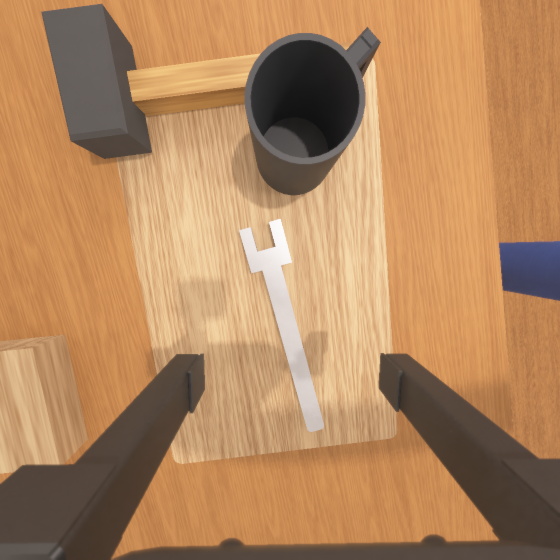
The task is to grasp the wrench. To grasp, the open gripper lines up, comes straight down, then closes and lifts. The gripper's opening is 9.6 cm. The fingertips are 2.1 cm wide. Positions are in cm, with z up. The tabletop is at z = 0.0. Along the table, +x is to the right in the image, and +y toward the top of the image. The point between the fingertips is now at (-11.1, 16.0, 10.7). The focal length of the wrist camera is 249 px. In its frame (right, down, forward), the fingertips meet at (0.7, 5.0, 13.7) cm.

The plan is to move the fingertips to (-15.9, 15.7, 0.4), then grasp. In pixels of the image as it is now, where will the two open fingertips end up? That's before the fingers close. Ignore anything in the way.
(183, 321) and (284, 321)

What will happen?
A finger hits the wrench on the way in.
